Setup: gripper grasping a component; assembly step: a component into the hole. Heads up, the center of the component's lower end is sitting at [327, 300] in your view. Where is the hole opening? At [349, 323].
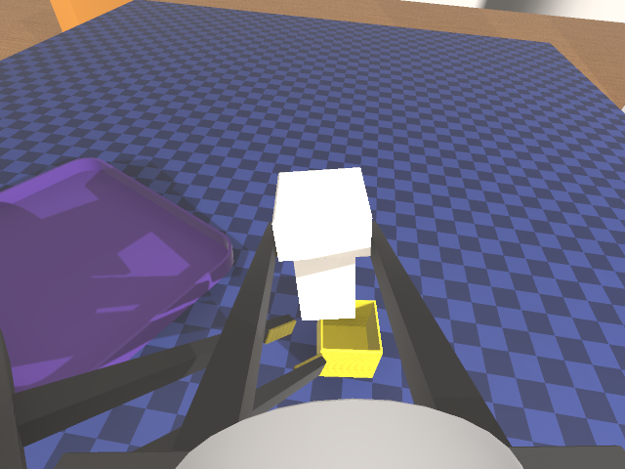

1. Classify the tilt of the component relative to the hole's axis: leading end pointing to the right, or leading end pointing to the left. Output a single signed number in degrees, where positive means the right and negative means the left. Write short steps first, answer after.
Leading end at [327, 300]
50 mm back along its center line: [323, 234]
If it were straight, that would be at [336, 241]
The difference has a component of 14.5 px to the left
At about 2.03 px/mm, that's 14.5 / 2.03 = 7.1 mm
Its top leans asin(7.1 / 50) = 8° that way, so its leading end points to the right
Answer: 8
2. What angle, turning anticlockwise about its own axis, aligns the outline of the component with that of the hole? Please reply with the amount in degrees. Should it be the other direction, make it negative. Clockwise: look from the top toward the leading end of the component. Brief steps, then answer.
Across its leading end, its midline runs from [304, 301] to [350, 298]
Matched to the hole, that would run from [304, 300] to [350, 299]
So it's rolled about 1° anticlockwise
Answer: -1
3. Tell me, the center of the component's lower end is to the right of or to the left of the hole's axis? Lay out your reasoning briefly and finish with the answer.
Leading end at [327, 300], hole at [349, 323]
Gap along the axis ≈ 15.9 mm
Pushed straight in, it lands at [324, 314]
Its miss has a component of 26.2 px to the left
Scale that way ≈ 1.64 px/mm
Offset = 26.2 / 1.64 = 16.0 mm
Answer: Left
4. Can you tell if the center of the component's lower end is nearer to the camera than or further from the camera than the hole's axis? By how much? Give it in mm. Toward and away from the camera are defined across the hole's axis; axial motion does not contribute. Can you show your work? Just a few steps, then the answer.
Leading end at [327, 300], hole at [349, 323]
Gap along the axis ≈ 15.9 mm
Pushed straight in, it lands at [324, 314]
Its miss has a component of 3.3 px further from the camera
Scale that way ≈ 1.41 px/mm
Offset = 3.3 / 1.41 = 2.3 mm
Answer: 2.3 mm further
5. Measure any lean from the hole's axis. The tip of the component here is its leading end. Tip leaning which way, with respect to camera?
Toward the camera.
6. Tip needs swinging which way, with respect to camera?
Away from the camera.
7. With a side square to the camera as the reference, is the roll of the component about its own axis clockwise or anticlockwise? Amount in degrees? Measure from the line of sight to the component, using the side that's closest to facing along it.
0 degrees
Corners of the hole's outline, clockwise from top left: [322, 299], [373, 301], [380, 350], [322, 348]
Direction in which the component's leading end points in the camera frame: [0.07, 0.77, 0.64]
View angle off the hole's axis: 32 degrees
